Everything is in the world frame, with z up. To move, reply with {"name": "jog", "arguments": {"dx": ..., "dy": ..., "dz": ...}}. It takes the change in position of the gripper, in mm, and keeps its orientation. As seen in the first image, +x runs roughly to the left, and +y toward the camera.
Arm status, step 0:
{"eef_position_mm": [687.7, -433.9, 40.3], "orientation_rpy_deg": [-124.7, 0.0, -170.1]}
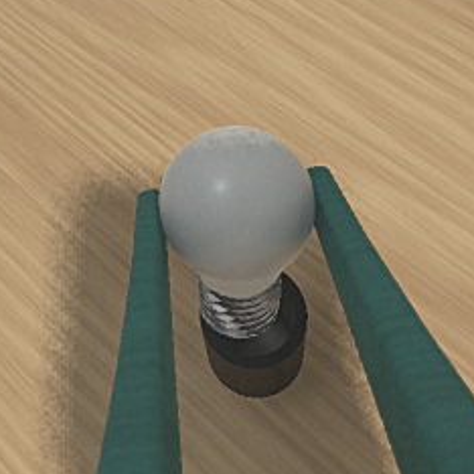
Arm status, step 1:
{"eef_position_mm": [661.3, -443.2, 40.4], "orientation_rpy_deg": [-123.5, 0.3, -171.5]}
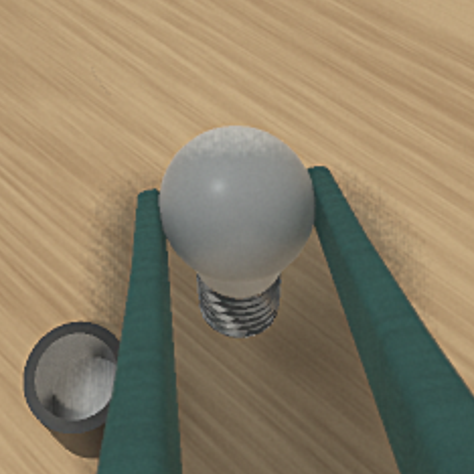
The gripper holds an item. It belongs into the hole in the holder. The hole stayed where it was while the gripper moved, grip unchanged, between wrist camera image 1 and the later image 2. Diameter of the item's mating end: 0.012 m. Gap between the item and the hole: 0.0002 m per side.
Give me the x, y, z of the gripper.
[661.3, -443.2, 40.4]
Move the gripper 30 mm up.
{"name": "jog", "arguments": {"dx": 0.0, "dy": 0.0, "dz": 30.0}}
